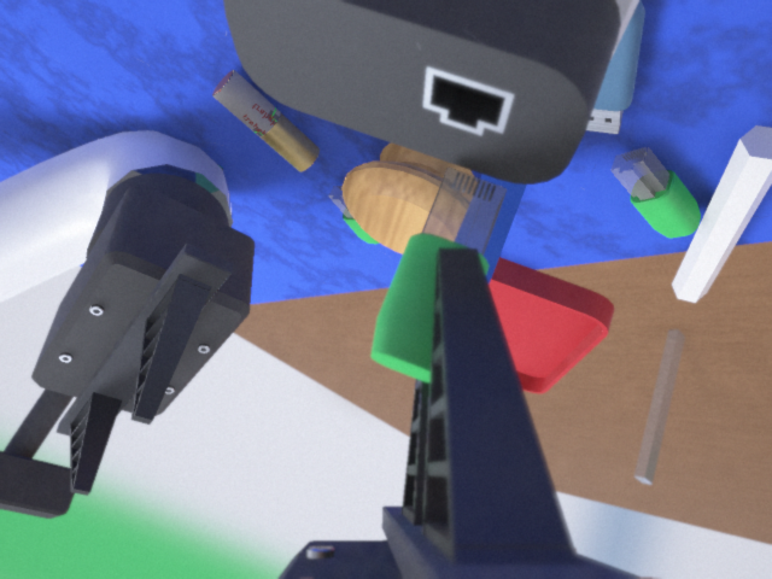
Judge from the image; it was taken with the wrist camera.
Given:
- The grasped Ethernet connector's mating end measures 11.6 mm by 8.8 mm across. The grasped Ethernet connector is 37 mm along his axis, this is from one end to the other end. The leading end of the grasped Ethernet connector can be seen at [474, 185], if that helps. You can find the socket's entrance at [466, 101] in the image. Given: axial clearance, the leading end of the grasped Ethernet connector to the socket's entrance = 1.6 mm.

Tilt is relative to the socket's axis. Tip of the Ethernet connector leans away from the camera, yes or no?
No

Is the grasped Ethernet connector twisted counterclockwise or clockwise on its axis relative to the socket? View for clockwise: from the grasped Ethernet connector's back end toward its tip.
clockwise

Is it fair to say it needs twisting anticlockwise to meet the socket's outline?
Yes

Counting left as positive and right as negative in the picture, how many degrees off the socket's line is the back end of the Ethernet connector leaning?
-2.1°

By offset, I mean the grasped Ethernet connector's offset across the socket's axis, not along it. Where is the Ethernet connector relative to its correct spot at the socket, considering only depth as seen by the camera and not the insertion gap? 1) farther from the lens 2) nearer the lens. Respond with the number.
1
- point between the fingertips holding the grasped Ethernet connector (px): [449, 267]
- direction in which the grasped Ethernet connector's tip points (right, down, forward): [0.36, -0.89, 0.29]
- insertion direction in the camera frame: [0.39, -0.85, 0.37]
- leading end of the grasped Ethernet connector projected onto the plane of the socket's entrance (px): [477, 178]
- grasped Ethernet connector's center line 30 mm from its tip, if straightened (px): [416, 323]
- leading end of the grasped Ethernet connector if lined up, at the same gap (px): [462, 108]
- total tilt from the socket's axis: 5.2°
